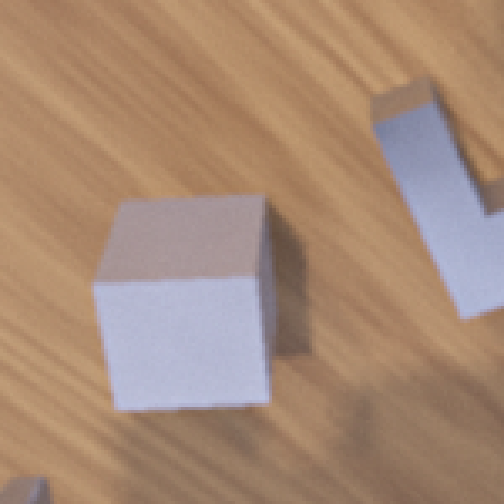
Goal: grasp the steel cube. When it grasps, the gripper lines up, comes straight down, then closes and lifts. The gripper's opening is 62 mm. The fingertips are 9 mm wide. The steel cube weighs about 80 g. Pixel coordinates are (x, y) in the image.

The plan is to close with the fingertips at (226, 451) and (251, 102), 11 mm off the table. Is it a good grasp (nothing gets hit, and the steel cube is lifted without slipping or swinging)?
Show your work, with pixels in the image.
Way in: clear.
The fingers overlap it by 11 mm from their tips.
Width at the pads: 22 mm
Once gripped, the pads press on it about 5° from head-on.
Weight: about 80 g
Center of mass: (193, 299), 7 mm horizontally from the middle of where it's gripped
The pads can hold that.
Answer: Yes
